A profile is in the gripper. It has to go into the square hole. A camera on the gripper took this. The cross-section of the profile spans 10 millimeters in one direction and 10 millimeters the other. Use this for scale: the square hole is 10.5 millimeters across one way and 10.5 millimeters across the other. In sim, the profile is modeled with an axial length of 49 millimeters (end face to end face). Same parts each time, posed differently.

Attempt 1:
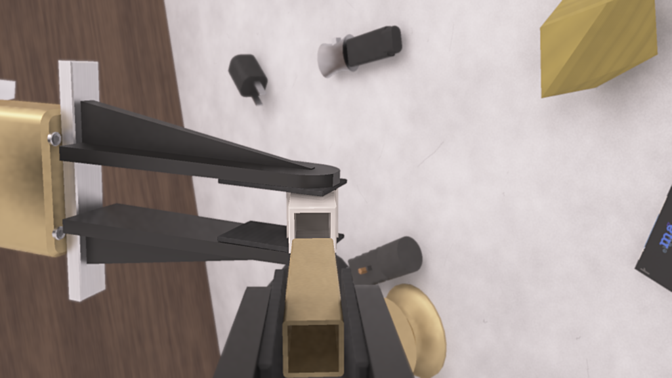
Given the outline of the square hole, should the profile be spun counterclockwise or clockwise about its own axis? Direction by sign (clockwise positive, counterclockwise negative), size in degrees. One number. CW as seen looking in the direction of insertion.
0
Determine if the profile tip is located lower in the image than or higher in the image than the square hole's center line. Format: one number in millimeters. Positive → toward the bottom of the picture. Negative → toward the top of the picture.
0.0
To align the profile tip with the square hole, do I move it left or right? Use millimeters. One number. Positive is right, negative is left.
0.0
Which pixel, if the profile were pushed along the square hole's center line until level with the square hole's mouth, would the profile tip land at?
[312, 230]
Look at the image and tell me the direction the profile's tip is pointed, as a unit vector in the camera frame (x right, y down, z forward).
[-0.05, -0.19, 0.98]
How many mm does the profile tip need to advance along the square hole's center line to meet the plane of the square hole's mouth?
Unclear from nearly end-on: probably 24 to 42 mm. A side view would help.

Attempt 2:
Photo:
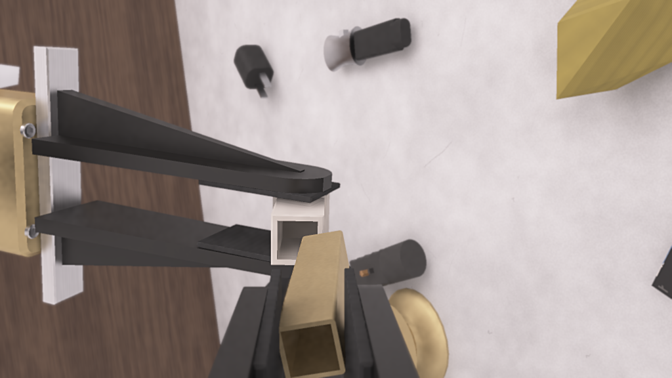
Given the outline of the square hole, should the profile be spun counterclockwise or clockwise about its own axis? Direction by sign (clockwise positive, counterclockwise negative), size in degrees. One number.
12
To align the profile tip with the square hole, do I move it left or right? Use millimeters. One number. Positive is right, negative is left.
-7.4
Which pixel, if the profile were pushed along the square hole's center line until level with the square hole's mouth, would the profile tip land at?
[325, 240]
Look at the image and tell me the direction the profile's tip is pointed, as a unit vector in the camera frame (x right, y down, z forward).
[0.03, -0.22, 0.97]
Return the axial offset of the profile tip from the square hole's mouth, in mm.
10.2 mm

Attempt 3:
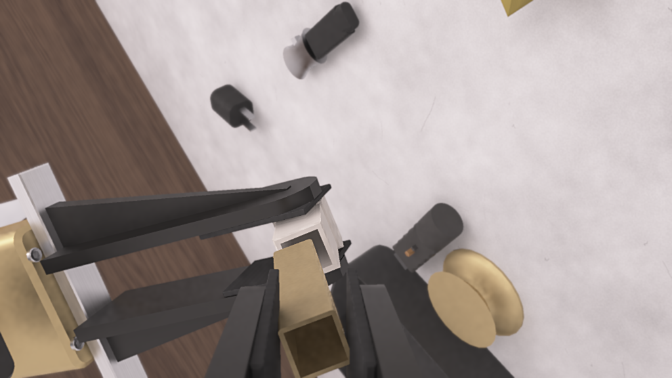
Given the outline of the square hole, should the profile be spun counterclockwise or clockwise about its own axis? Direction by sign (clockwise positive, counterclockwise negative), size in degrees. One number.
-3
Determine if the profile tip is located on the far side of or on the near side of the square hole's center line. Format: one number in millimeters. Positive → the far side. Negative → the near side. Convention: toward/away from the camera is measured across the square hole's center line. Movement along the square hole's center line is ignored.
-0.7
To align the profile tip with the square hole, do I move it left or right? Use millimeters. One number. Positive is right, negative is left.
1.8
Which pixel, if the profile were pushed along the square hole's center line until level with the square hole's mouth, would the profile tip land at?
[299, 251]
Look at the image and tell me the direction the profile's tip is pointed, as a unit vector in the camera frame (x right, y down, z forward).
[-0.13, -0.15, 0.98]
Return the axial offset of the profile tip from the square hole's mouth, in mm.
10.4 mm

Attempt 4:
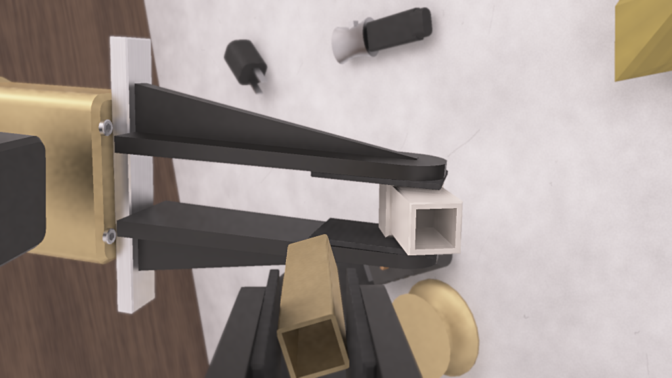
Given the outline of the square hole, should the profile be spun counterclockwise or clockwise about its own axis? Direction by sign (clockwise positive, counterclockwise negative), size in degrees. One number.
16
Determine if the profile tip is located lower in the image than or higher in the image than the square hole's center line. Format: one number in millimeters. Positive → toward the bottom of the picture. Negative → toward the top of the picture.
5.8
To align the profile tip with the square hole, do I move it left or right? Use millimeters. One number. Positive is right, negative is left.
31.2
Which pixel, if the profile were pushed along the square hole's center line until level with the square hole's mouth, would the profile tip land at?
[312, 255]
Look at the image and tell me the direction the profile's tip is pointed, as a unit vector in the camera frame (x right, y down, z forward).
[-0.05, -0.19, 0.98]
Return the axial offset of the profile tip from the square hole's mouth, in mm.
1.9 mm

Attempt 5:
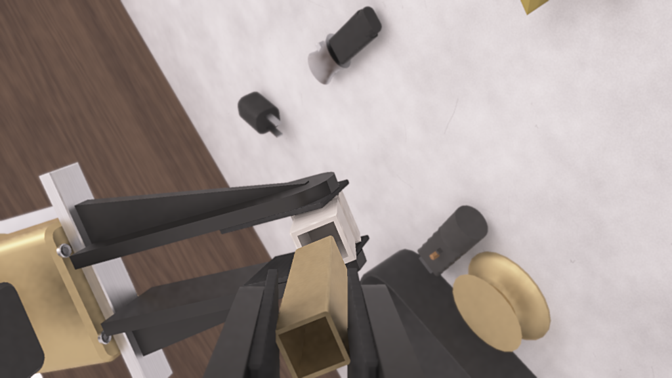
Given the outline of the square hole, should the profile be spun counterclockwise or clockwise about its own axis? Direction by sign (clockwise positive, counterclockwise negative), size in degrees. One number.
0
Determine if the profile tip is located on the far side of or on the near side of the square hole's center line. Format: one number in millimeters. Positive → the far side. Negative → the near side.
-0.1
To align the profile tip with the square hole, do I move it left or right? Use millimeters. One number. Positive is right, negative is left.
0.0
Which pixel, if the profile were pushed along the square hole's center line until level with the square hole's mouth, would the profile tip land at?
[322, 246]
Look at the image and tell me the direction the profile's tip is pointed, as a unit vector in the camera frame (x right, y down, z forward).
[0.00, -0.17, 0.99]
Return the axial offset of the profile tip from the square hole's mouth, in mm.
13.3 mm

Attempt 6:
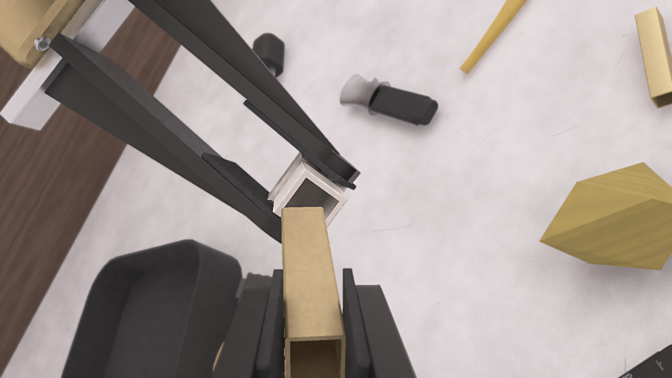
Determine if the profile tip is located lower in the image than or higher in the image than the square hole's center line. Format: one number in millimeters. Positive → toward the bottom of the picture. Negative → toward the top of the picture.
3.4
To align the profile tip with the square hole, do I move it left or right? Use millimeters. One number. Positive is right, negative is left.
2.3
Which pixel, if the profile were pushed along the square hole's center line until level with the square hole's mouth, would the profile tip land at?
[301, 219]
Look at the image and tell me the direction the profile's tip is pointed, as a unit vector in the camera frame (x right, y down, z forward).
[-0.10, -0.40, 0.91]
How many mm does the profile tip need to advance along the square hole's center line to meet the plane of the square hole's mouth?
Unclear from nearly end-on: probably 7 to 23 mm. A side view would help.

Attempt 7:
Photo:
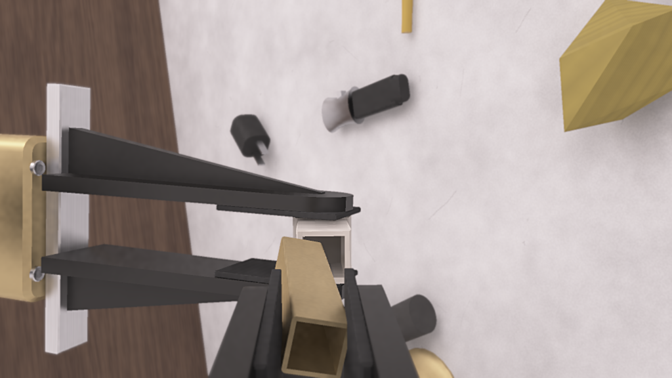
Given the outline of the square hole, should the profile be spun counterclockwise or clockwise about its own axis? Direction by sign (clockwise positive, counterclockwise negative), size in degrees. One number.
-12
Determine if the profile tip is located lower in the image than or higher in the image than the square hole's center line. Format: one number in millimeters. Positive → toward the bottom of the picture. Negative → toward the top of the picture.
-0.2
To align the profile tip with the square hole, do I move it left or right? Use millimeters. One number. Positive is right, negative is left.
6.3
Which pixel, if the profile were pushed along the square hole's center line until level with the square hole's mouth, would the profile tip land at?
[298, 256]
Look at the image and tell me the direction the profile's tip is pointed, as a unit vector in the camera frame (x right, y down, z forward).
[-0.13, -0.18, 0.97]
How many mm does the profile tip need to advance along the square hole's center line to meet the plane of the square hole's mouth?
Unclear from nearly end-on: probably 1 to 17 mm. A side view would help.

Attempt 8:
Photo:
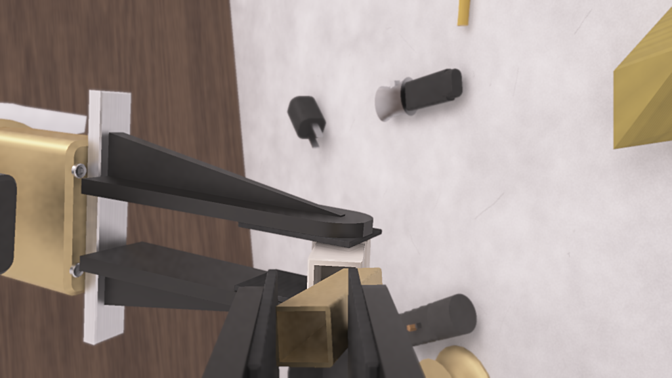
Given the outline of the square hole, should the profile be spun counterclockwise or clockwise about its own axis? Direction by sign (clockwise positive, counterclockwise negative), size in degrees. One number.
6
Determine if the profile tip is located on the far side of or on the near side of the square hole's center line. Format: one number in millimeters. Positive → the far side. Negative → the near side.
-2.1
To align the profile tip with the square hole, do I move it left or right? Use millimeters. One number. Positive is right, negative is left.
-7.0
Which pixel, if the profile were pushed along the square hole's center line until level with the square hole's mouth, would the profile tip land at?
[362, 284]
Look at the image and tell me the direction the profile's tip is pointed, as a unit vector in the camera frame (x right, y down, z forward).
[0.24, 0.00, 0.97]
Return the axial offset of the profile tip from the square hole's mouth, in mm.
3.7 mm
